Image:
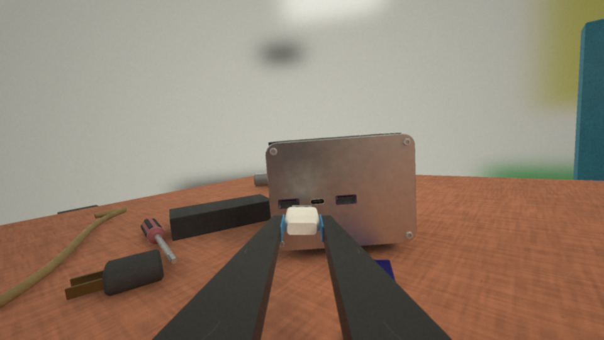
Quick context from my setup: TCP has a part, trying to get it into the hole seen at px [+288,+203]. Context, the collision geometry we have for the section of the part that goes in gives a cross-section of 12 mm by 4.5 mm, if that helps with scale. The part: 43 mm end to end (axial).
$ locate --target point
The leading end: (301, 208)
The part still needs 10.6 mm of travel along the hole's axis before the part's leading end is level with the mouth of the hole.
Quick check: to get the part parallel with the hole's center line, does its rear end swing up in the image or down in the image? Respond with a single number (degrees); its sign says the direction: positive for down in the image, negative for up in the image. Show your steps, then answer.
Leading end at (301, 208)
30 mm back along its center line: (301, 221)
If it were straight, that would be at (301, 224)
The difference has a component of 3.4 px up in the image
At about 1.95 px/mm, that's 3.4 / 1.95 = 1.7 mm
Its rear end leans asin(1.7 / 30) = 3° that way, so its leading end points down in the image
Answer: +3
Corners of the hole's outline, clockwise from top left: (278, 200), (298, 199), (298, 206), (279, 208)
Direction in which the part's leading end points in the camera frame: [0.00, -0.06, 1.00]
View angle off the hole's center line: 15°
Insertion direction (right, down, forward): [0.00, -0.12, 0.99]
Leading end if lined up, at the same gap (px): (287, 207)
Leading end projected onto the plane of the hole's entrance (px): (301, 204)
